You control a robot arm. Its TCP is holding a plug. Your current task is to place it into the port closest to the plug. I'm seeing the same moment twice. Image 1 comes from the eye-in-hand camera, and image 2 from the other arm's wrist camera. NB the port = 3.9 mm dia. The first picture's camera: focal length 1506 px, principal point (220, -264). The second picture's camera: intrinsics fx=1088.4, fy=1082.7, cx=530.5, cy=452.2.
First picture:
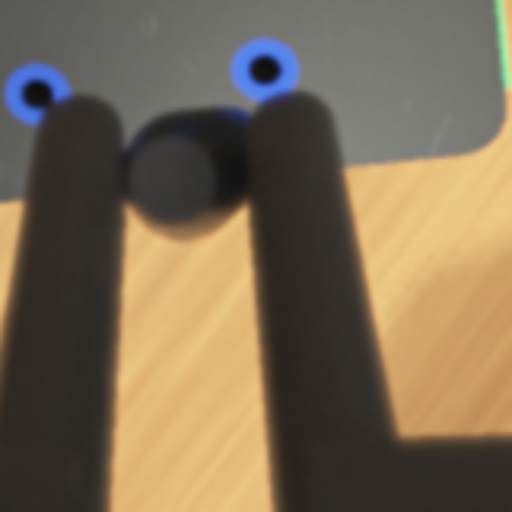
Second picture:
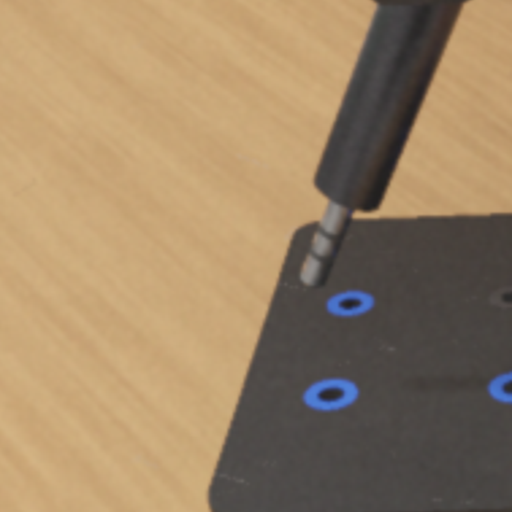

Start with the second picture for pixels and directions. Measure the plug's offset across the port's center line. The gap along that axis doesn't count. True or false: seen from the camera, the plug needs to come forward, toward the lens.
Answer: True
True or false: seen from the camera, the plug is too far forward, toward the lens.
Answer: False
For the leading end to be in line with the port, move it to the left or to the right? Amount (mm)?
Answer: 0.1 mm right
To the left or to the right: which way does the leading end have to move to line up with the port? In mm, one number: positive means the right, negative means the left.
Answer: +0.1
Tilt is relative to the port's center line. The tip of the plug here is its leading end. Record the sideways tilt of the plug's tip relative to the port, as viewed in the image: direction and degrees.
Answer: Left, 26.0°
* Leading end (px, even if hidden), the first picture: (238, 150)
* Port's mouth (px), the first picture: (265, 70)
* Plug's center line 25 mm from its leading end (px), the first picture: (213, 161)
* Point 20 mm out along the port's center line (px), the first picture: (262, 160)
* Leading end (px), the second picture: (311, 282)
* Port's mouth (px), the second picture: (331, 394)
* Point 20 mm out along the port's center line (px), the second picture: (309, 266)
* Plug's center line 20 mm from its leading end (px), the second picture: (363, 150)
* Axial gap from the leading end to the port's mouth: 16.3 mm
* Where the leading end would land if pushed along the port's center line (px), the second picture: (329, 384)
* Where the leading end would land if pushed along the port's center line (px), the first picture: (242, 77)
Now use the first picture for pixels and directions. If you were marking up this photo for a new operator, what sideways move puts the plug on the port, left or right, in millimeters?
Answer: Right, 2.5 mm
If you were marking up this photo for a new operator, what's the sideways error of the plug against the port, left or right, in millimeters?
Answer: Left, 2.5 mm
